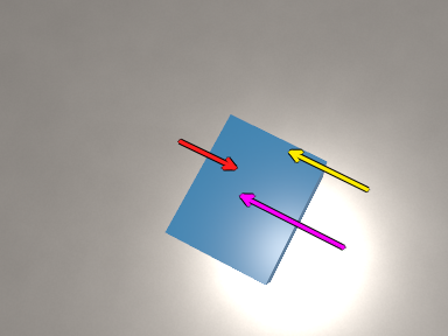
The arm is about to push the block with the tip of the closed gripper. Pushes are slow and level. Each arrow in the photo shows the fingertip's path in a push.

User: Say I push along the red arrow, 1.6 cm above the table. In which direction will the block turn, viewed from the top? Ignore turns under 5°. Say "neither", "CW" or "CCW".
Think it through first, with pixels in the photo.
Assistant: The push goes from [180, 141] to [234, 167].
In the photo, it goes mostly right.
The center of mass is at [251, 202].
The push's line passes above the center of mass.
Pushing right, above the center of mass, turns it clockwise.
Answer: CW
